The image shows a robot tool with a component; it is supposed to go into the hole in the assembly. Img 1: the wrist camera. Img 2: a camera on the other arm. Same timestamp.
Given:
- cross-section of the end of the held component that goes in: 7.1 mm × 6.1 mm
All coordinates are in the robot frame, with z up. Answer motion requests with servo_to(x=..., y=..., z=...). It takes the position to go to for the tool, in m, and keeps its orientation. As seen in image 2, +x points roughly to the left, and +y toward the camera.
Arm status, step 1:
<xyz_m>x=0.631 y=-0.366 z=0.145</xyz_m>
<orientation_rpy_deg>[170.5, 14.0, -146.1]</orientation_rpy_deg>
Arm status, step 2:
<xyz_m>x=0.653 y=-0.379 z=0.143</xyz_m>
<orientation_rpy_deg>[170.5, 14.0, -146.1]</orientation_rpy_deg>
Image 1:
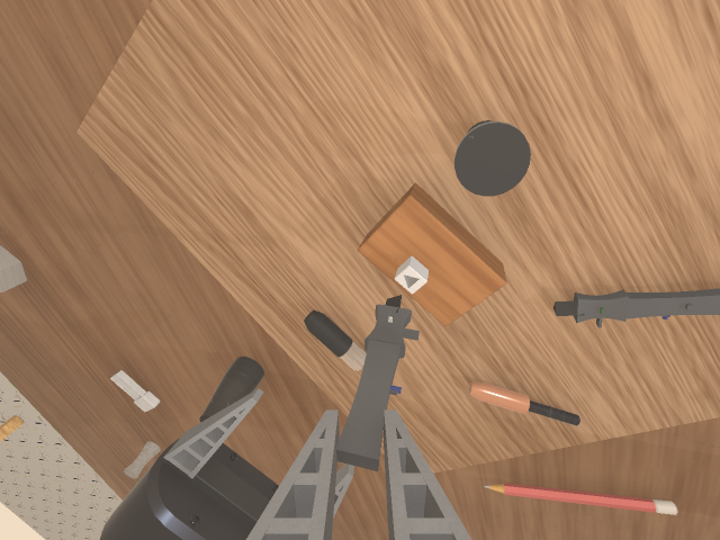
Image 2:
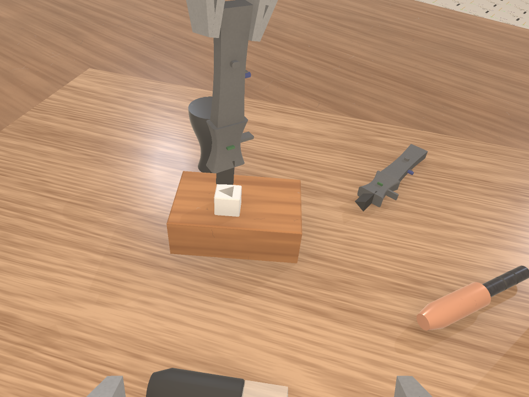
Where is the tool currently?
x=0.653 y=-0.379 z=0.143
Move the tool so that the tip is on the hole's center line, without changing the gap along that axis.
servo_to(x=0.652, y=-0.385, z=0.143)
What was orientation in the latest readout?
[170.5, 14.0, -146.1]
